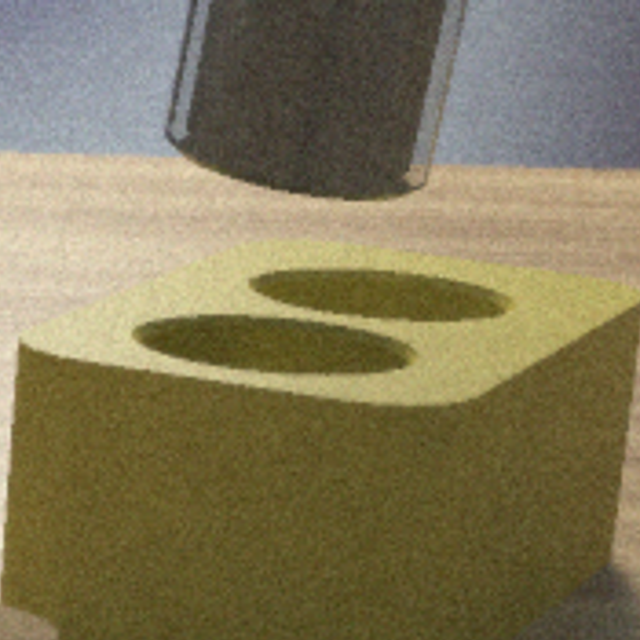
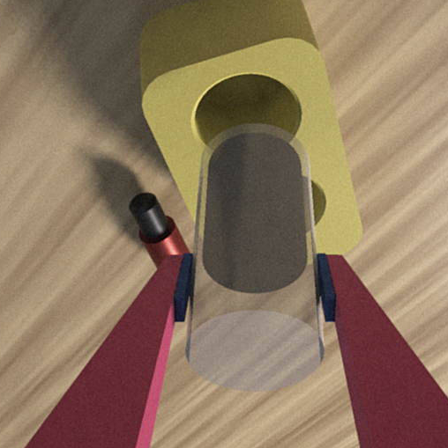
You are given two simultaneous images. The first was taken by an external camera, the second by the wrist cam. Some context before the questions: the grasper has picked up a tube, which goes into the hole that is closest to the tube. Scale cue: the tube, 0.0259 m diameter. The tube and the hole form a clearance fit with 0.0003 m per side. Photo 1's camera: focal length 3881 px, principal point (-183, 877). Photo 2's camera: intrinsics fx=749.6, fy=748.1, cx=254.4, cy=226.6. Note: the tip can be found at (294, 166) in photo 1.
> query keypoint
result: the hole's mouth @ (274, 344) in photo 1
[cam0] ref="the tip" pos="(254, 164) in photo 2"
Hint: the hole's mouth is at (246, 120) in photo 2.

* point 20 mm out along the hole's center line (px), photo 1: (294, 140)
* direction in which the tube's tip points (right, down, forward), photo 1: [-0.15, 0.90, 0.41]
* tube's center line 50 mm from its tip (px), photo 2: (254, 334)
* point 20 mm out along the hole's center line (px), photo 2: (257, 171)
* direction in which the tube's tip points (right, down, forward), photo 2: [0.00, -0.71, 0.71]
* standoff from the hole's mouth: 17.6 mm
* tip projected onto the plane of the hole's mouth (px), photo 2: (246, 120)
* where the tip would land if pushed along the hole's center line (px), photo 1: (276, 344)

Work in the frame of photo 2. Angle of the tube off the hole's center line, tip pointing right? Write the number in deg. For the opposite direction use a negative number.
7

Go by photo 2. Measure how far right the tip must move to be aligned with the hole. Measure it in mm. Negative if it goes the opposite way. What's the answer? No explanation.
0.2
